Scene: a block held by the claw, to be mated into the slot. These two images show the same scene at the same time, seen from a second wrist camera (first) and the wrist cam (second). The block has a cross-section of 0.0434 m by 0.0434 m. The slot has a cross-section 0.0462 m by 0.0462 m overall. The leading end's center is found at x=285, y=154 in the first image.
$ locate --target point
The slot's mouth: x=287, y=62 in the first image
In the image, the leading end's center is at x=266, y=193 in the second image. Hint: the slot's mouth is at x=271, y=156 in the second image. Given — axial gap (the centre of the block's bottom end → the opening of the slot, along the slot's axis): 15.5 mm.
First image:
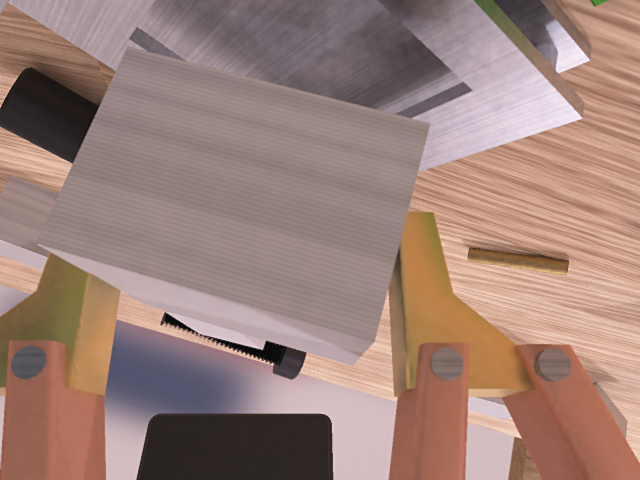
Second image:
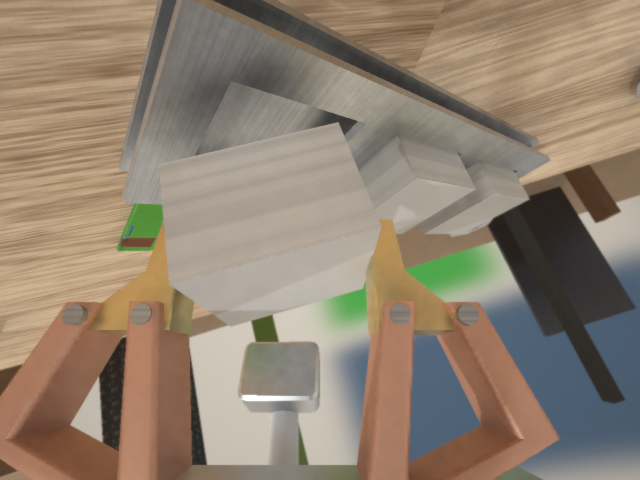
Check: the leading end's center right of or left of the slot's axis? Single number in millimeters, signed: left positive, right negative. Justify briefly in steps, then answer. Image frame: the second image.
Leading end at x=266, y=193, slot at x=271, y=156
Gap along the axis ≈ 15.5 mm
Pushed straight in, it lands at x=255, y=150
Its miss has a component of 13.6 px left
Scale that way ≈ 3.14 px/mm
Offset = 13.6 / 3.14 = 4.3 mm
So: 4.3
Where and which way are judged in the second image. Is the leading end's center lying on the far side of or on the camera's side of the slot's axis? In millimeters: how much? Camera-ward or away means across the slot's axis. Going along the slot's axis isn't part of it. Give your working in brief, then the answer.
The second image: leading end at x=266, y=193, slot at x=271, y=156
The first image: leading end at x=285, y=154, slot at x=287, y=62
Let g be the gap along the axis, d the offset away from the second image's camera, and s the offset to the right in the second image
s ≈ -4.3 mm
In the second image it looks 9.9 mm out along the axis: 0.82 g + 0.58 d + 0.01 s = 9.9
In the first image it looks 14.3 mm out along the axis: 0.79 g - 0.59 d + 0.17 s = 14.3
Solving: g = 15.5 mm, d = -4.7 mm
So: Camera's side, 4.7 mm
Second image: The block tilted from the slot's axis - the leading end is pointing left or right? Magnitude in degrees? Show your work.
Leading end at x=266, y=193
30 mm back along its center line: x=290, y=286
If it were straight, that would be at x=292, y=289
The difference has a component of 1.1 px left
At about 3.84 px/mm, that's 1.1 / 3.84 = 0.3 mm
Its back end leans asin(0.3 / 30) = 1° that way, so its leading end points right
So: Right, 1°
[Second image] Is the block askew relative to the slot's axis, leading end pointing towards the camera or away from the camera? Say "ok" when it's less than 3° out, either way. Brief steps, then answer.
If it were straight, the block would be seen about 61° from end-on
It's seen about 55° from end-on
Its back end leans 61 - 55 = 6° towards the camera, so its leading end points away from the camera
So: Away
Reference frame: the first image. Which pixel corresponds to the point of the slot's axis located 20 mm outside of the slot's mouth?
x=250, y=155
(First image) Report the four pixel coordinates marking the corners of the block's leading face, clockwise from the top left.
x=127, y=46, x=430, y=123, x=389, y=226, x=196, y=173
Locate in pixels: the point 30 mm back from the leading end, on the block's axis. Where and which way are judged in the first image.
x=229, y=318
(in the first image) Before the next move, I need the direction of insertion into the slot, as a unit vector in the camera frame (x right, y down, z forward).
[0.29, -0.88, 0.37]
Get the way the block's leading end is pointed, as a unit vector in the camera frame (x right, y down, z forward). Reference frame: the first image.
[0.28, -0.92, 0.28]
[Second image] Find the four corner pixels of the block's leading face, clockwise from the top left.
x=158, y=164, x=338, y=122, x=335, y=211, x=217, y=242
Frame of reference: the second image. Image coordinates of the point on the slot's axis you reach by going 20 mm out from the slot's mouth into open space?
x=286, y=209
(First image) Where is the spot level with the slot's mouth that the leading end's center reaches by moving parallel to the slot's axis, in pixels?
x=310, y=86
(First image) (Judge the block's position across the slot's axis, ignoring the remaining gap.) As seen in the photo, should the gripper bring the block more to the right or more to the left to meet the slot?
It should bring it more to the left.
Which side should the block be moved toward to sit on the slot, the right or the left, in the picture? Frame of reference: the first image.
left
